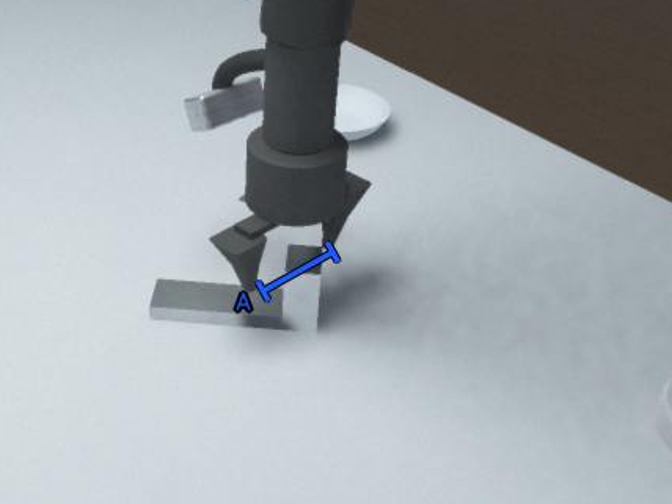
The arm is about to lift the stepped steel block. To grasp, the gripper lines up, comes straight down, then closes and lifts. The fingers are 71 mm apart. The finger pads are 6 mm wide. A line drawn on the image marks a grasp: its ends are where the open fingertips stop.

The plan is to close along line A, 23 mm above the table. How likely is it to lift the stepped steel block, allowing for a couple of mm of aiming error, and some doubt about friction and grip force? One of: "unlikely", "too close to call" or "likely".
unlikely
